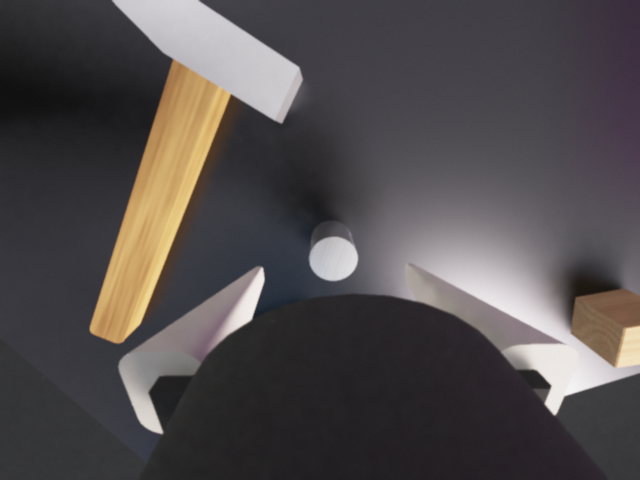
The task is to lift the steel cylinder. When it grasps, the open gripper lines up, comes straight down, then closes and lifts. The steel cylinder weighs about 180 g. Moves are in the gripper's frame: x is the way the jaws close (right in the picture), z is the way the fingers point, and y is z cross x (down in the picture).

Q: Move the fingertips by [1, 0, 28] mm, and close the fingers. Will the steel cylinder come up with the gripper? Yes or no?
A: Yes

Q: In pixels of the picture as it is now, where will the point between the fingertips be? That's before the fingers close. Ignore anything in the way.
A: [333, 252]
